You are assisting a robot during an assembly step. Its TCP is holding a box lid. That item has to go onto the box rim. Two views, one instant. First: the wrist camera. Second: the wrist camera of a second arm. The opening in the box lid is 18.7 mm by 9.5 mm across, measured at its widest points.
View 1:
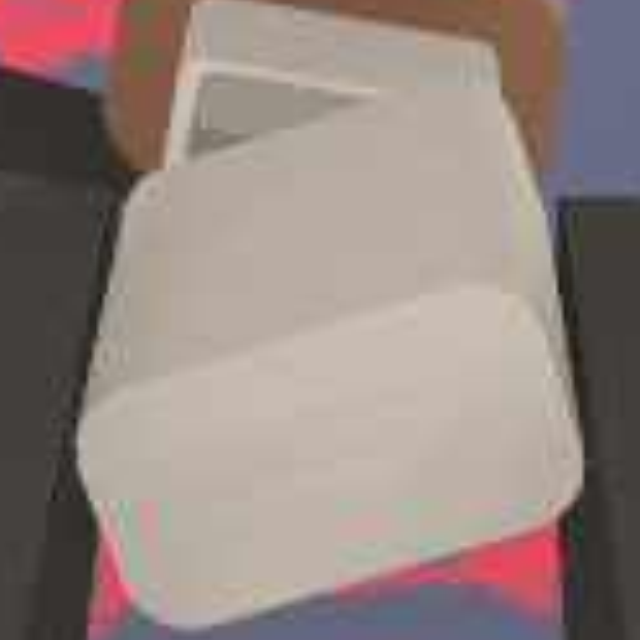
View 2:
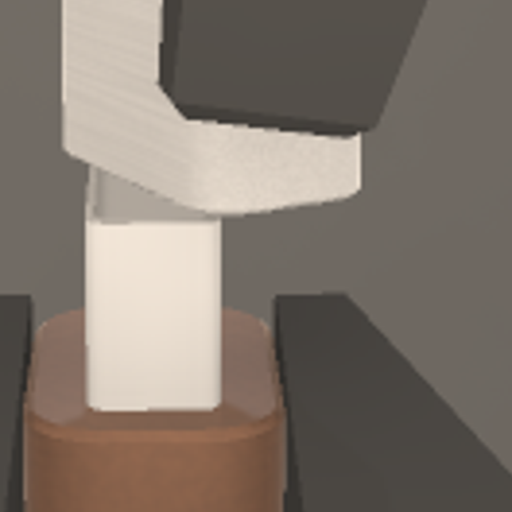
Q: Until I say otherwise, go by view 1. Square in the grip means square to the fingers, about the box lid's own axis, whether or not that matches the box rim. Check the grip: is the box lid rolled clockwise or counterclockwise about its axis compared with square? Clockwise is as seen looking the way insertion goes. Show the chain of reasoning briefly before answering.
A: Across its leading end, its midline runs from (146,284) to (528,165)
Square in the fingers, that would run from (134,221) to (537,229)
So it's rolled about 20° counterclockwise
=> counterclockwise

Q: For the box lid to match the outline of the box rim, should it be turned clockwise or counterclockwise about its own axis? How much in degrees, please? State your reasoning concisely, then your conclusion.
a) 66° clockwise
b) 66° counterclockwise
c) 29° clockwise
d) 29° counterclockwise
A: Across its leading end, its midline runs from (146,284) to (528,165)
Matched to the box rim, that would run from (137,191) to (533,259)
So it's rolled about 29° counterclockwise
=> c

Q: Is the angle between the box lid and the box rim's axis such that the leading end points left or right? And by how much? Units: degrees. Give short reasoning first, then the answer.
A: Leading end at (336,225)
20 mm back along its center line: (332,378)
If it were straight, that would be at (332,378)
The difference has a component of 0.0 px left
At about 21.33 px/mm, that's 0.0 / 21.33 = 0.0 mm
Its rear end leans asin(0.0 / 20) = 0° that way
=> 0°

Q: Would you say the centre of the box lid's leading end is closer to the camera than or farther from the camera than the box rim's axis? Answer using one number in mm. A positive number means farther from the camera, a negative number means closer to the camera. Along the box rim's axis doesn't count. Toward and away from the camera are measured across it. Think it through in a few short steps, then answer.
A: View 1: leading end at (336,225), box rim at (332,157)
View 2: leading end at (206,169), box rim at (152,186)
Let g be the gap along the axis, d the offset away from view 1's camera, and s the offset to the right in view 1
s ≈ 0.3 mm
In view 1 it looks 3.6 mm out along the axis: 0.34 g + 0.94 d = 3.6
In view 2 it looks 1.1 mm out along the axis: 0.97 g + 0.04 d + 0.25 s = 1.1
Solving: g = 0.9 mm, d = 3.5 mm
=> 3.5

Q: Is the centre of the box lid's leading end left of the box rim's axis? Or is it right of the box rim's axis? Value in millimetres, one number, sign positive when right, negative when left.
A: 0.3
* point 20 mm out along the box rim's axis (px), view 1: (328,301)
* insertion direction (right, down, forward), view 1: [-0.03, -0.32, 0.95]
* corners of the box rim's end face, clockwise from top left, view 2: (91,154), (213,153), (221,223), (84,224)
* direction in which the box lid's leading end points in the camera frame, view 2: [0.00, 0.97, 0.25]
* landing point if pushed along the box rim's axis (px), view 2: (206,183)
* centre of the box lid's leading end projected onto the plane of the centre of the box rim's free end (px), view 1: (336,219)
